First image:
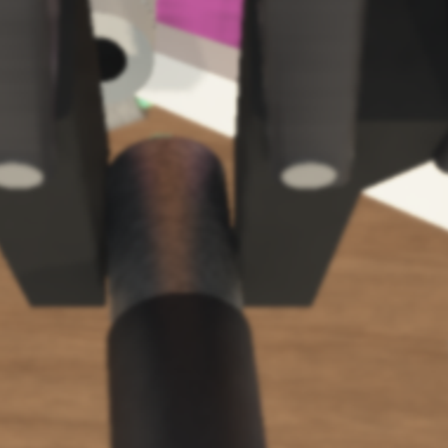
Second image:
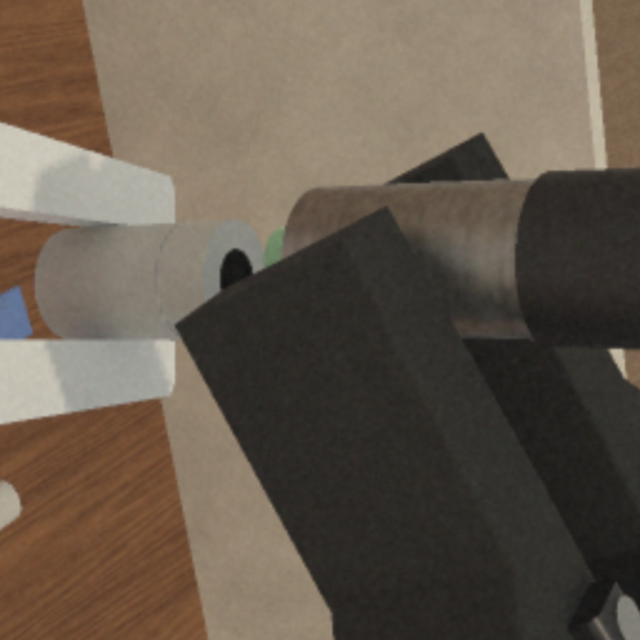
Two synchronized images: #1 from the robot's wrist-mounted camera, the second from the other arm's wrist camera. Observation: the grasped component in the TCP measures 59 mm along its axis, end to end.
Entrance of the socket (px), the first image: [98, 60]
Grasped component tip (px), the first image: [162, 154]
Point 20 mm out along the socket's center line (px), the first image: [90, 174]
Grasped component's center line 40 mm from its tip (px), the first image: [186, 425]
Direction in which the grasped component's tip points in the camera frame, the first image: [-0.07, -0.79, 0.61]
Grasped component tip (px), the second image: [281, 259]
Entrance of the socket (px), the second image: [237, 279]
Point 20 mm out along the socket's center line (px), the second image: [398, 275]
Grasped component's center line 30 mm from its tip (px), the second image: [561, 259]
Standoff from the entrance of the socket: 11.3 mm
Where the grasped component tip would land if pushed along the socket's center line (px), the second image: [189, 263]
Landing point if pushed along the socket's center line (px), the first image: [164, 92]
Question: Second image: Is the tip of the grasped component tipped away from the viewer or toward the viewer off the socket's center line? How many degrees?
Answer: Away, 4 deg
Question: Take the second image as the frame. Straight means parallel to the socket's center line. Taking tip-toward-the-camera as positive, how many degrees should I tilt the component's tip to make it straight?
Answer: 4 degrees
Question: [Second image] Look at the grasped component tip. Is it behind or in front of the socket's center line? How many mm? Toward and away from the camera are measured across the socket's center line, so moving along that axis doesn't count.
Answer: In front, 9.0 mm
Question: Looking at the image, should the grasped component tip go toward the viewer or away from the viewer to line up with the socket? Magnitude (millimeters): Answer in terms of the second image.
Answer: Away, 9.0 mm
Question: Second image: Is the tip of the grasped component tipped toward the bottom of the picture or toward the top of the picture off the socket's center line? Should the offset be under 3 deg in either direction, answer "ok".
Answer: ok
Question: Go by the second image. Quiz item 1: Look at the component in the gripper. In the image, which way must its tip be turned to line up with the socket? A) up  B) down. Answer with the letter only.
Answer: B
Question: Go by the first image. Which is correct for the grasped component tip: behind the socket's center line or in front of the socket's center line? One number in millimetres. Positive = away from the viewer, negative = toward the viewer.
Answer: 4.3
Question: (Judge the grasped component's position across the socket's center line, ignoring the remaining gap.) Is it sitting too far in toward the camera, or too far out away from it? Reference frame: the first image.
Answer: Too far out away from it
